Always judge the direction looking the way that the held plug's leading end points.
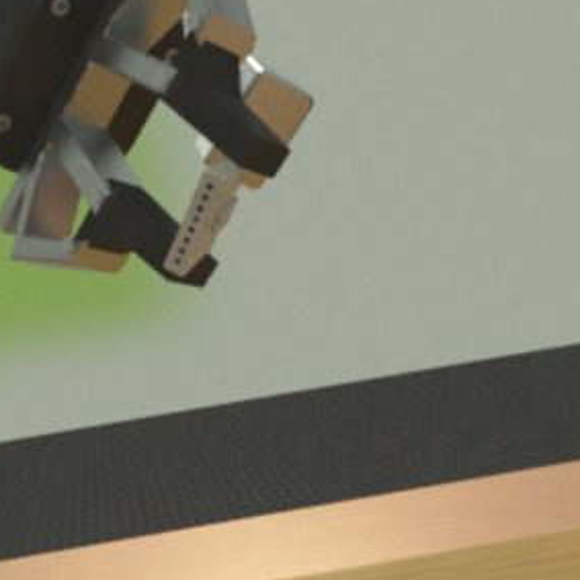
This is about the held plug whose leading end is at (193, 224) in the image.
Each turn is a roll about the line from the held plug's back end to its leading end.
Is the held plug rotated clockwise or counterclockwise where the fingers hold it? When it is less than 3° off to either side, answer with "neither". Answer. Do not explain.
Clockwise

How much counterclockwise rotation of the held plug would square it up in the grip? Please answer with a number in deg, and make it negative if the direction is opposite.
+8
